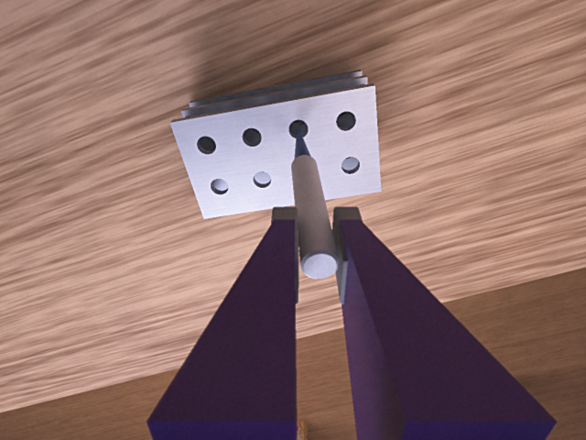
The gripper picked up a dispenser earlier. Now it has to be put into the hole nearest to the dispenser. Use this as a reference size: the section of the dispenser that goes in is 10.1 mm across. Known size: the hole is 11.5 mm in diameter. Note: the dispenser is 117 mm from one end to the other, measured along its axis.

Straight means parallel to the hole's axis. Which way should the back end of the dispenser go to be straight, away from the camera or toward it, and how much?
Toward the camera, 3.5 degrees.
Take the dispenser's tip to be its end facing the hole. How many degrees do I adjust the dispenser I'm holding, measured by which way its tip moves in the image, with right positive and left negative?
2.6°
